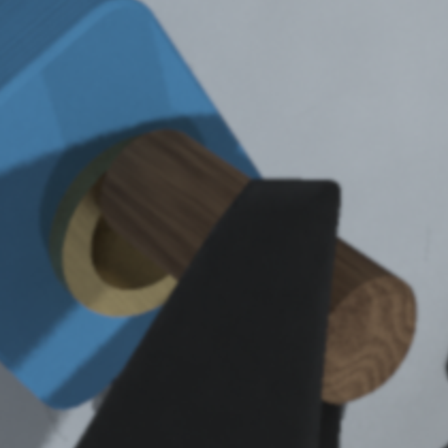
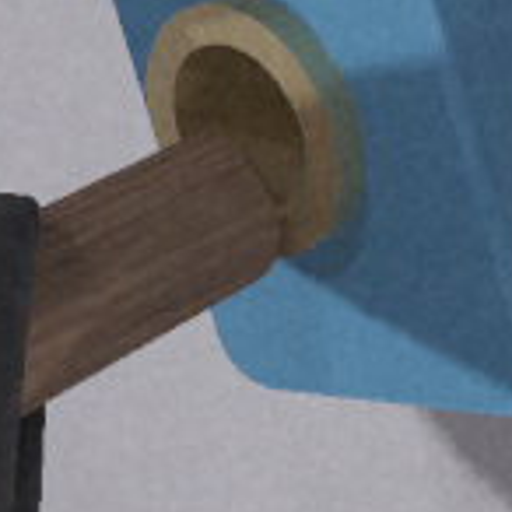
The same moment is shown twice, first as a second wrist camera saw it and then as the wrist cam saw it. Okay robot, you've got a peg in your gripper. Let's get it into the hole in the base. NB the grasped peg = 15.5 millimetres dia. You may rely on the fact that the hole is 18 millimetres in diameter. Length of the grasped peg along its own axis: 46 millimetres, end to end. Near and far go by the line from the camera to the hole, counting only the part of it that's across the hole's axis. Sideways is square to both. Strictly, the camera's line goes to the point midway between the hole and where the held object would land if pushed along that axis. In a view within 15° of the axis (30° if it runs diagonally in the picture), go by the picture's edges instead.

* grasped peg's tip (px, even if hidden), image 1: (147, 179)
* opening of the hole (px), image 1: (149, 230)
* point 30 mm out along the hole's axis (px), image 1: (283, 335)
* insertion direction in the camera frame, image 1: [-0.69, -0.32, 0.65]
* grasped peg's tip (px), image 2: (231, 203)
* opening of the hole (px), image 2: (237, 132)
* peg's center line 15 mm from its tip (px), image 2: (117, 263)
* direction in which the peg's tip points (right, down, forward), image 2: [0.73, -0.29, 0.62]
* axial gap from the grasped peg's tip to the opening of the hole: 0.2 mm
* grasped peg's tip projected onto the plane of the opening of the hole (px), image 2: (232, 202)
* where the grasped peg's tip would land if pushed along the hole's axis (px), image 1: (146, 178)
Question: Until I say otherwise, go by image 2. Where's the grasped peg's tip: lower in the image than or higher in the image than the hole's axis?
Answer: lower
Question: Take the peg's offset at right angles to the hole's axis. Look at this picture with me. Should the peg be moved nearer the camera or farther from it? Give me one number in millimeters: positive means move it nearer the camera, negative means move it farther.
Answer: +5.7 mm
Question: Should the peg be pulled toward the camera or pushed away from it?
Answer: pulled
